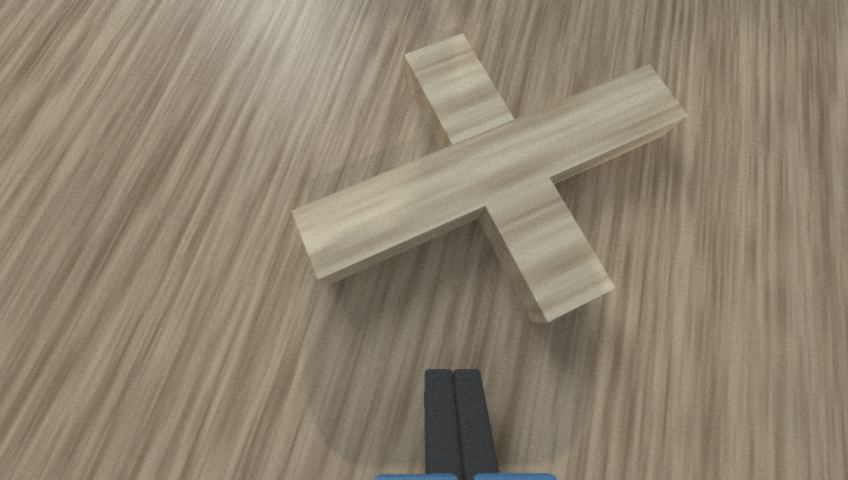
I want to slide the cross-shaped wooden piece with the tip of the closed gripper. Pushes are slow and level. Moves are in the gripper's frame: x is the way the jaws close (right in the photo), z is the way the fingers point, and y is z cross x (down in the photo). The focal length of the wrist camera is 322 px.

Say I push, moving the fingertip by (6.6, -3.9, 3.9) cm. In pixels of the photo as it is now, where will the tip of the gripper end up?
(644, 206)

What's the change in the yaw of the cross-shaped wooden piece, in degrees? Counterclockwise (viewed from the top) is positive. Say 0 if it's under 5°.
46

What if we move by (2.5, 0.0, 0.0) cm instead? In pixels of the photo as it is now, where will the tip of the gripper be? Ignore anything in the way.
(536, 383)

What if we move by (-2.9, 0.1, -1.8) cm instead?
(337, 453)

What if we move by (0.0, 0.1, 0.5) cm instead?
(449, 371)
